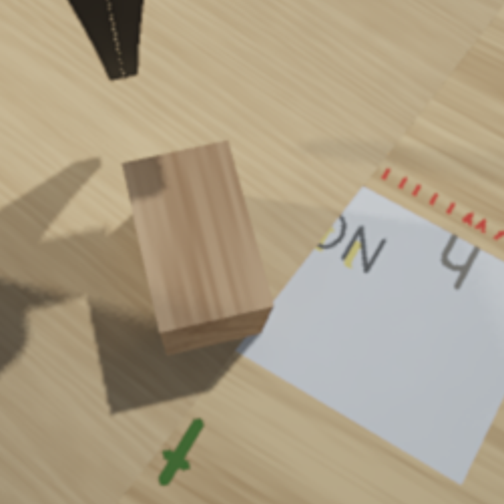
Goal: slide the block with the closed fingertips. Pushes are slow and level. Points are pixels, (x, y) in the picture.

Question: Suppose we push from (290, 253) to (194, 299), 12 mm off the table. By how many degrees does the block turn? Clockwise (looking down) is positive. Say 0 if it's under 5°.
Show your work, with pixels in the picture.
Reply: In the picture, it goes mostly left.
The center of mass is at (196, 253). Projected to the push's height, it's at (196, 261).
The push's line passes below the center of mass.
Pushing left, below the center of mass, turns it clockwise.
Answer: 41
